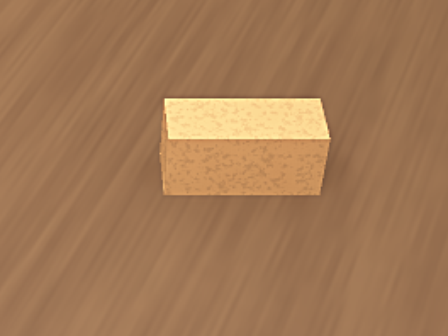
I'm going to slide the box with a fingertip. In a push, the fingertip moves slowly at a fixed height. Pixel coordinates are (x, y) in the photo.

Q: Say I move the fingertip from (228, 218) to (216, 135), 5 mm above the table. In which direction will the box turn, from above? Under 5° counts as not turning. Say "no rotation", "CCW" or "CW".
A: CW
